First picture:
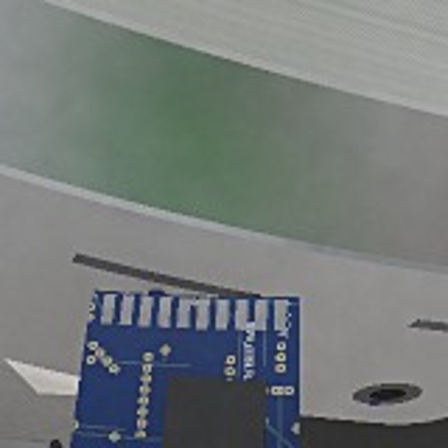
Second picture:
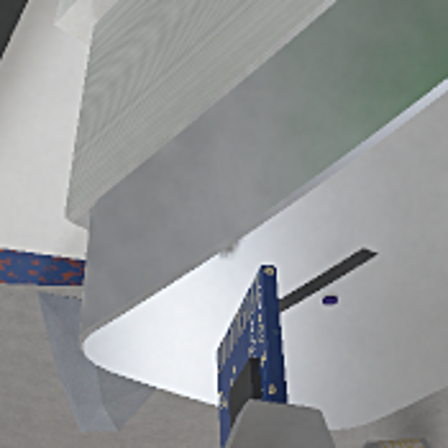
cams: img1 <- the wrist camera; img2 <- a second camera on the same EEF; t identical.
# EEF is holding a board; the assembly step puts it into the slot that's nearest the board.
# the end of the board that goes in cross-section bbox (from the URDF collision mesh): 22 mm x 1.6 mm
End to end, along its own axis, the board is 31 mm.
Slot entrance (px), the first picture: [167, 280]
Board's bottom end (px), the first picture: [195, 297]
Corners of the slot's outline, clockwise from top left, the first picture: [76, 253], [261, 294], [253, 302], [71, 261]
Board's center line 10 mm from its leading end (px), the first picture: [189, 382]
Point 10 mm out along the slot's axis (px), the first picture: [161, 355]
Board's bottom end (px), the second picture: [243, 311]
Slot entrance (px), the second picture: [306, 290]
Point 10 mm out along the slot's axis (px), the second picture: [314, 357]
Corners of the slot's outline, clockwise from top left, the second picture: [241, 321], [363, 247], [378, 254], [256, 326]
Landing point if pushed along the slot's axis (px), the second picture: [241, 263]
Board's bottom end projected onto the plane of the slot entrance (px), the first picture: [199, 243]
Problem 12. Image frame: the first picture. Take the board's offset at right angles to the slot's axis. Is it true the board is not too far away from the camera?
Yes
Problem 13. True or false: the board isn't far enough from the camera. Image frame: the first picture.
True
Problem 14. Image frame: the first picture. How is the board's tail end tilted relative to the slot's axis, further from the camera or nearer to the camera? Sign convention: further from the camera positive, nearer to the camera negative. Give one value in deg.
0
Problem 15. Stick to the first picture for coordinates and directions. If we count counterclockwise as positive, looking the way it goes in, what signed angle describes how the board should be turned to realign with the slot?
-26°
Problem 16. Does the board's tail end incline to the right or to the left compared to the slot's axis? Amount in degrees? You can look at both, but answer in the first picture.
1° left
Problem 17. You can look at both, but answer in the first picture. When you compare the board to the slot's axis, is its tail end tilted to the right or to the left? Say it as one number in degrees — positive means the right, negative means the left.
-1
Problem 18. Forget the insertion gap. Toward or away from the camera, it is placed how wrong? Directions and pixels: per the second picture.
Too much toward the camera
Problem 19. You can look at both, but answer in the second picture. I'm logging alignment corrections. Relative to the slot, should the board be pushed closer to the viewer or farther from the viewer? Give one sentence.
It should be pushed farther from the viewer.
